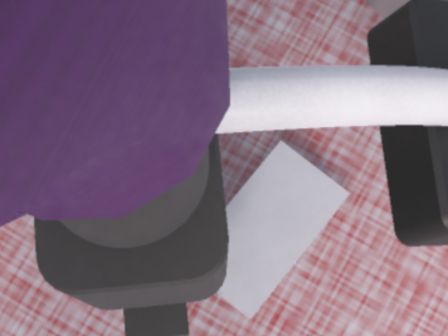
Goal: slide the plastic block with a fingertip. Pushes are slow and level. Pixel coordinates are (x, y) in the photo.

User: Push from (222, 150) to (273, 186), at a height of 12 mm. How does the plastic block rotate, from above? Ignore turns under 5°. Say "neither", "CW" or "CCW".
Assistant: CW
